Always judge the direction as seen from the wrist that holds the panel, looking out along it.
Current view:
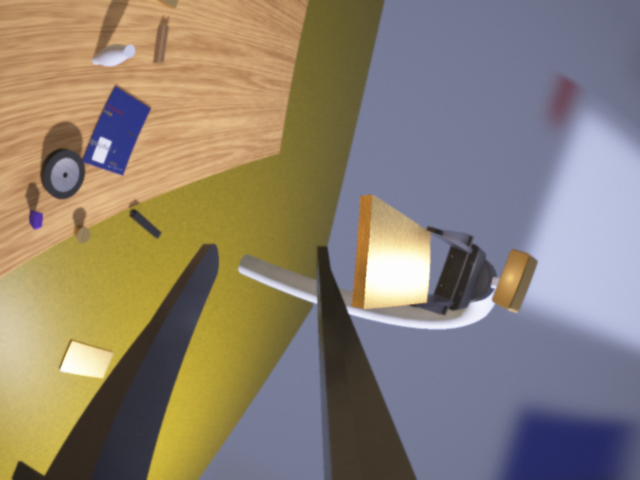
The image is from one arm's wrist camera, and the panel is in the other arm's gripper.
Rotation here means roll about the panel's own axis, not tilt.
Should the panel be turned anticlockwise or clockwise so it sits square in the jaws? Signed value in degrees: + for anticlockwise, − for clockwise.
18
